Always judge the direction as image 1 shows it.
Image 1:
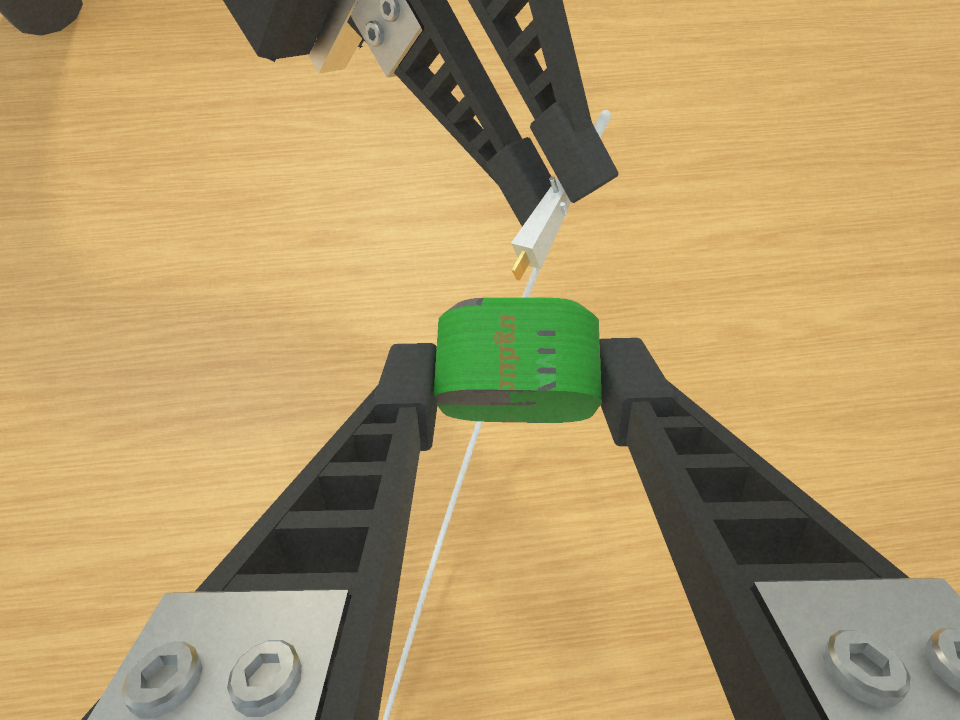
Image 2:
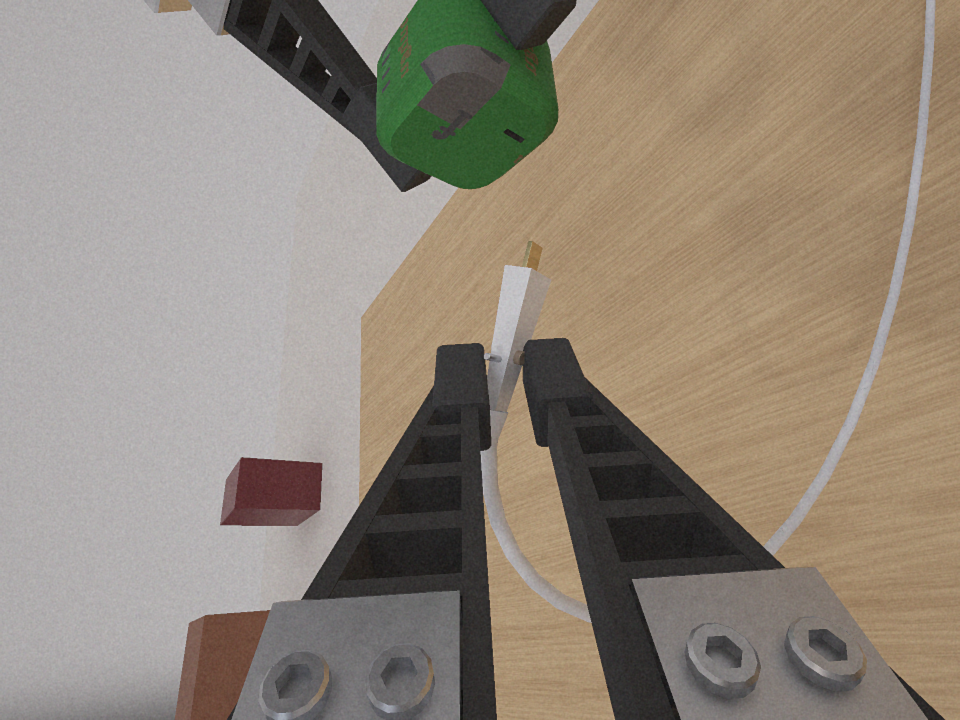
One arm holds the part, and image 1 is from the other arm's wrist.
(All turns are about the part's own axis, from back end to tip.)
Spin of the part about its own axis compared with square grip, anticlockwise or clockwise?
clockwise
